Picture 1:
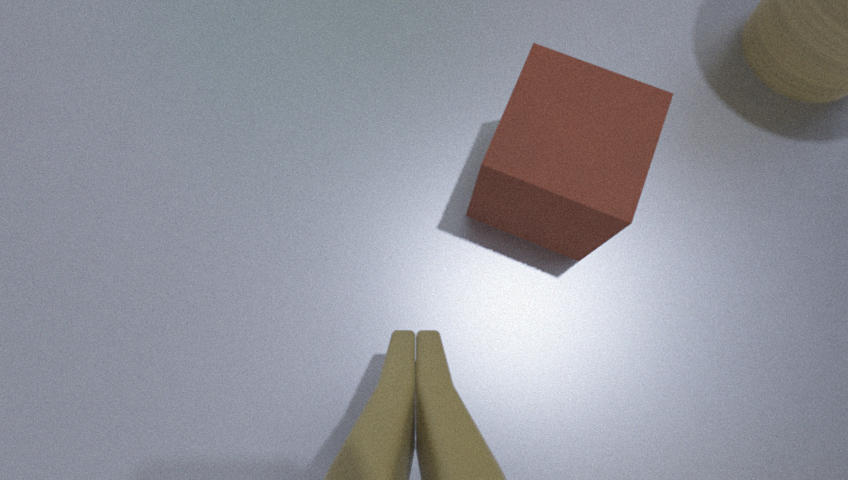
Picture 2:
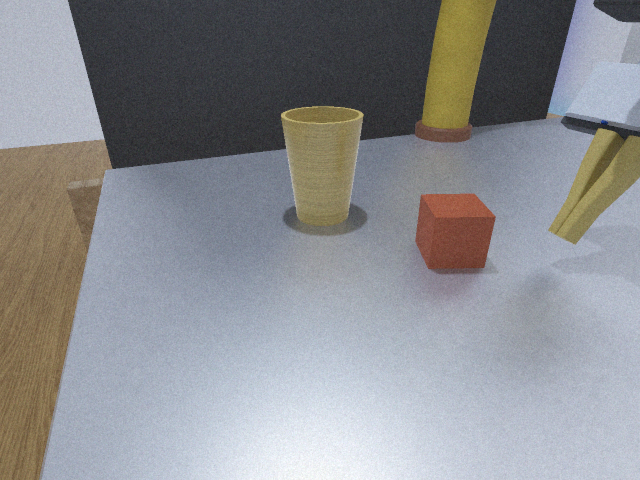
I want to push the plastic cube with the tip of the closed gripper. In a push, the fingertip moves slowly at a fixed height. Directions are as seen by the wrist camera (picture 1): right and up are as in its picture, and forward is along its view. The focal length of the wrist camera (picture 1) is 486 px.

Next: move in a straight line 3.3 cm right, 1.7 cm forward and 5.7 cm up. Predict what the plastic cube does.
It slides, and turns clockwise by about 20° (seen from above).
